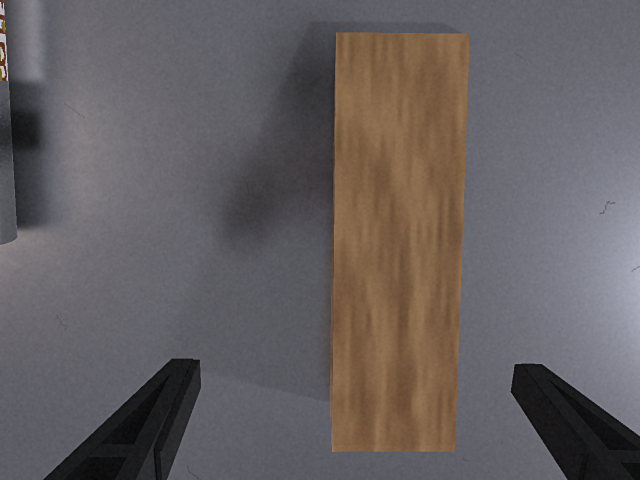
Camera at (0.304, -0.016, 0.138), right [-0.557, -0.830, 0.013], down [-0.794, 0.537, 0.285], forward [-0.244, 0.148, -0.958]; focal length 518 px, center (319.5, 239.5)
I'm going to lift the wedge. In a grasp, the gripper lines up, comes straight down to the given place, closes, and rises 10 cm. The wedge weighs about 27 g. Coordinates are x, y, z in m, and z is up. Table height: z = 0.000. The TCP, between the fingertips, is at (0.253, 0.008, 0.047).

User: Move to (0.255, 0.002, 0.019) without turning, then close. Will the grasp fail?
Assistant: Yes.

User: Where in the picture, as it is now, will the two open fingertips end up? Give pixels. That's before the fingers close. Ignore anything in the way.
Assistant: (240, 296) and (490, 300)

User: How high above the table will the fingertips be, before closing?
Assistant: 0.019 m

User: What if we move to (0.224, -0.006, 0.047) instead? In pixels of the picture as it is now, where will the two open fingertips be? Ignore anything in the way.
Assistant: (341, 439) and (636, 442)

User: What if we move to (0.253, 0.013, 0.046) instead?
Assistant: (183, 381) and (487, 385)
